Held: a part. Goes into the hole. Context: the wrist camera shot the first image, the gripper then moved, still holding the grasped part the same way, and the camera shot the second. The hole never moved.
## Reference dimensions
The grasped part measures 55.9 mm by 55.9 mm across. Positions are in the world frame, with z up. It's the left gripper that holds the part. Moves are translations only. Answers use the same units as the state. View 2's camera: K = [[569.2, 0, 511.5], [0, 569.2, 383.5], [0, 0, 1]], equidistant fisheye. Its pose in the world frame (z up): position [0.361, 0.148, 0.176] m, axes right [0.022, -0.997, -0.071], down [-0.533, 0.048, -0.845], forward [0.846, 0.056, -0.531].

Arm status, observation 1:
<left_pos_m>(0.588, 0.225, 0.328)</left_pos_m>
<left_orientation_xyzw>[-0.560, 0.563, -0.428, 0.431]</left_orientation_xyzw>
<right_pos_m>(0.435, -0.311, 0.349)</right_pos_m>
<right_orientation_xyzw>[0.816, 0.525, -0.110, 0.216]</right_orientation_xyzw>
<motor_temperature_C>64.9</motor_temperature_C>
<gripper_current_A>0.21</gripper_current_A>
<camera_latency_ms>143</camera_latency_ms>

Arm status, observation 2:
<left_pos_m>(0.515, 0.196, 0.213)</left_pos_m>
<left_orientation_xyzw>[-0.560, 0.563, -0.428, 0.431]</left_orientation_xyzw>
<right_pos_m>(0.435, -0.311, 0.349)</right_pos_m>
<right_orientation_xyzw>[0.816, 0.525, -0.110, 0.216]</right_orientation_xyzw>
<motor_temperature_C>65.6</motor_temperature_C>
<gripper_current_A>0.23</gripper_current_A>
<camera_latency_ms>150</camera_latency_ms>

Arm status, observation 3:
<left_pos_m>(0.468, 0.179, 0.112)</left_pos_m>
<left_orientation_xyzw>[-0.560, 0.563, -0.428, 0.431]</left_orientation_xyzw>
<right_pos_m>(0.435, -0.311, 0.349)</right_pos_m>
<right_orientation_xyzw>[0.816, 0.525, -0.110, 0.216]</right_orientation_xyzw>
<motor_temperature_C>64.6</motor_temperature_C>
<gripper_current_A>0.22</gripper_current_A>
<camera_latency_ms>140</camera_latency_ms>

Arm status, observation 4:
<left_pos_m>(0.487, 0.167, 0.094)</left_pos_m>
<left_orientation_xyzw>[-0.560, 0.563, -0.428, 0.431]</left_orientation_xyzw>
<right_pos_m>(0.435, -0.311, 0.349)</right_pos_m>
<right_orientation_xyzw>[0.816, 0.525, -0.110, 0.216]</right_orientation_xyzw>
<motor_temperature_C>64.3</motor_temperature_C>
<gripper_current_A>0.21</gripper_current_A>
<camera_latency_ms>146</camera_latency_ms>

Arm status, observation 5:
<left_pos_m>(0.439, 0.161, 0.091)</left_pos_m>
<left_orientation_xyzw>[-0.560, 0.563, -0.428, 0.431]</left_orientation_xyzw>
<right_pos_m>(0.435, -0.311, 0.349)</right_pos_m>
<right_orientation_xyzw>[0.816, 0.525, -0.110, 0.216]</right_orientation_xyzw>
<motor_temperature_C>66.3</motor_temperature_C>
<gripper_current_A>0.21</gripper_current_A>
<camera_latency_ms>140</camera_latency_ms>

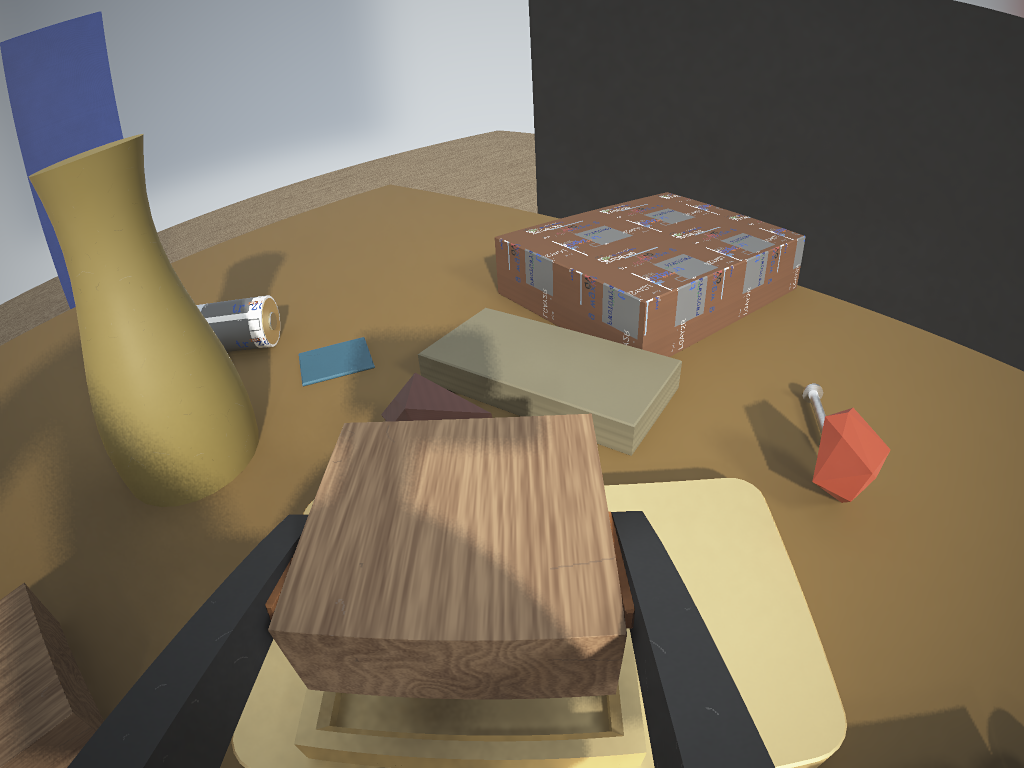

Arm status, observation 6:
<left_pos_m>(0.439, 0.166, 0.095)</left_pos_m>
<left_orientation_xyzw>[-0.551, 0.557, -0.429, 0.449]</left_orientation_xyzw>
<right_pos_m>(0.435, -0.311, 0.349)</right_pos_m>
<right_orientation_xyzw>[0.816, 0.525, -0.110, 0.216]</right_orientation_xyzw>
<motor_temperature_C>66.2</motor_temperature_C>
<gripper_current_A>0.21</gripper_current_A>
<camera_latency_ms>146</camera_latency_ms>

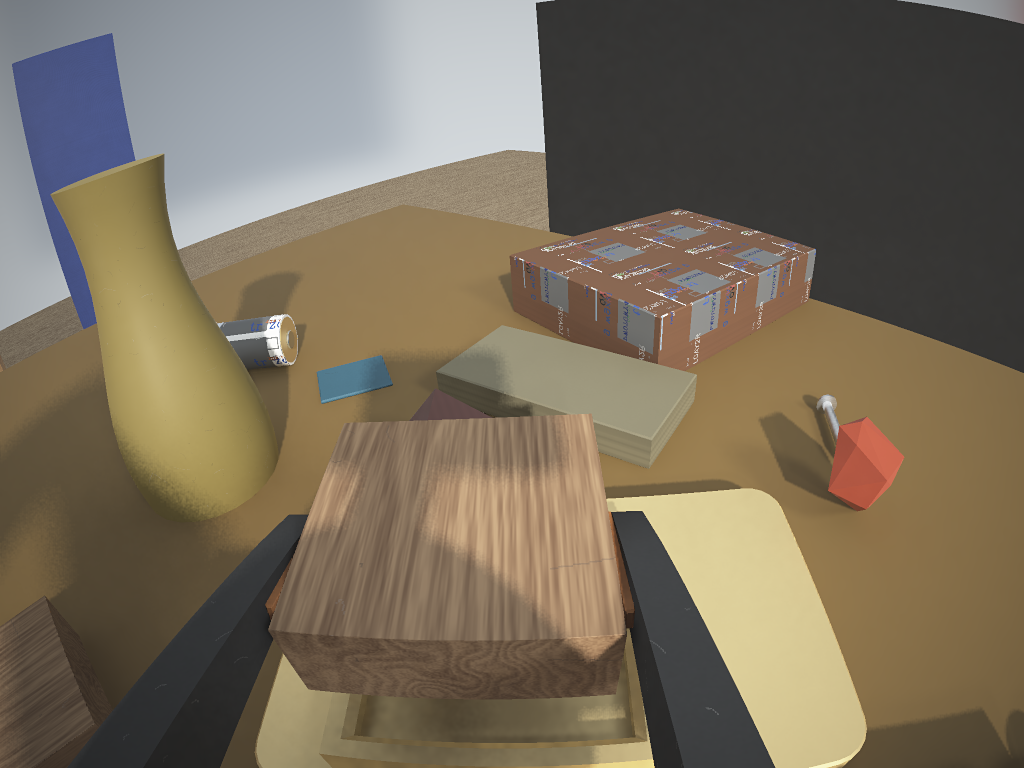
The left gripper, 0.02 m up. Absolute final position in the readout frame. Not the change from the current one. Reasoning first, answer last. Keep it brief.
Now at (0.439, 0.166, 0.095)
Move by (0.000, 0.000, 0.020)
x: 0.439 + 0.000 = 0.439
y: 0.166 + 0.000 = 0.166
z: 0.095 + 0.020 = 0.115
=> (0.439, 0.166, 0.115)
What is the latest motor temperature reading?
66.2 C
